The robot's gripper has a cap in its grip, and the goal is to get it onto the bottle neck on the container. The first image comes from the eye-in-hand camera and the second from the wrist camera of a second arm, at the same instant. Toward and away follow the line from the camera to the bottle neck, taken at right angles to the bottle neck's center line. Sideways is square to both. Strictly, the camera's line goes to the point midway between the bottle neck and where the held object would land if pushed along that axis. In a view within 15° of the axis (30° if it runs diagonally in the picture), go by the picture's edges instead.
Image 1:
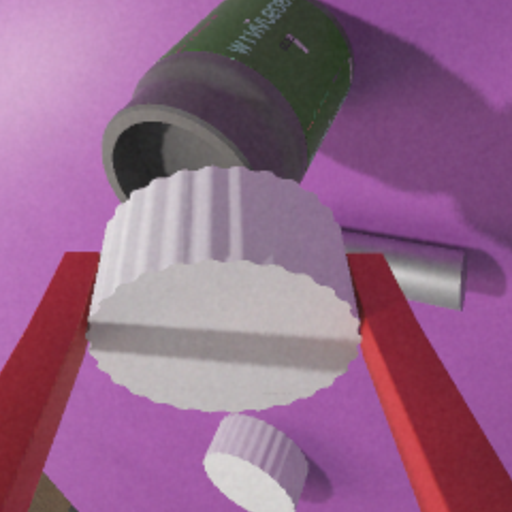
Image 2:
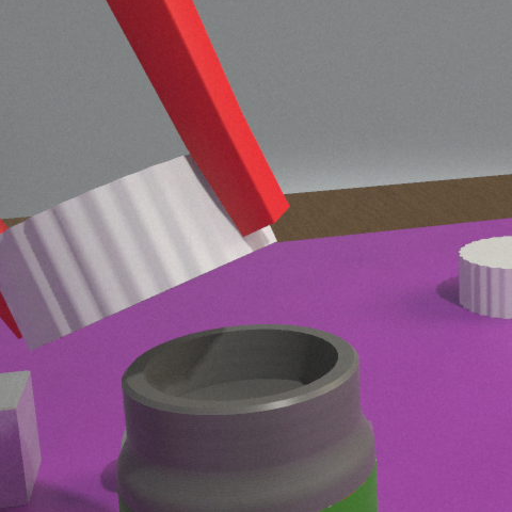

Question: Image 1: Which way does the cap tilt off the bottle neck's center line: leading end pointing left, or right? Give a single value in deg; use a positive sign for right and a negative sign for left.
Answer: -24
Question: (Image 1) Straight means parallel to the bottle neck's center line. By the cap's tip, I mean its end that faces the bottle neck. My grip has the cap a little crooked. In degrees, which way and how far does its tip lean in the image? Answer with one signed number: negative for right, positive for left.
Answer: 24°
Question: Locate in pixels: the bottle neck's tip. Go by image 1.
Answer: x=177, y=186
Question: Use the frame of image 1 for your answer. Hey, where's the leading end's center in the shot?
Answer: x=223, y=251
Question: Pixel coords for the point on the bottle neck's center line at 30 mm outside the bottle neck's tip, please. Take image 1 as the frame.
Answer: x=115, y=265
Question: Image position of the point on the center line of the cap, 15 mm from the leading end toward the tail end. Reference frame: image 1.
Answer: x=223, y=306
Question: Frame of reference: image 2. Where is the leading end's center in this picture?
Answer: x=158, y=294
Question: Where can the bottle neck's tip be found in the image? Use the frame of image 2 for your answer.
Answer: x=242, y=361
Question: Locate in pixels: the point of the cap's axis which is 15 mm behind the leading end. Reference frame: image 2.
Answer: x=129, y=234
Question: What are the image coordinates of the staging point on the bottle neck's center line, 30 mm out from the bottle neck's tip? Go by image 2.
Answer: x=233, y=233
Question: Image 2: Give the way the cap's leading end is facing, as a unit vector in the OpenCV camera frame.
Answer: [0.41, 0.91, 0.07]
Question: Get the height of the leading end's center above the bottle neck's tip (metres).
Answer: 0.014
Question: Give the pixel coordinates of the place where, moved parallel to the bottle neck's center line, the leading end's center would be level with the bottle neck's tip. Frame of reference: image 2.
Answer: x=163, y=352
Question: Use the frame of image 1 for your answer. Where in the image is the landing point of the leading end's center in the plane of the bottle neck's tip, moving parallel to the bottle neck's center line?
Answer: x=246, y=212
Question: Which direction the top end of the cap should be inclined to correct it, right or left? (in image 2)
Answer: It should be inclined to the right.
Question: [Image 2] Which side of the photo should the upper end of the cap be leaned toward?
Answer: The right.
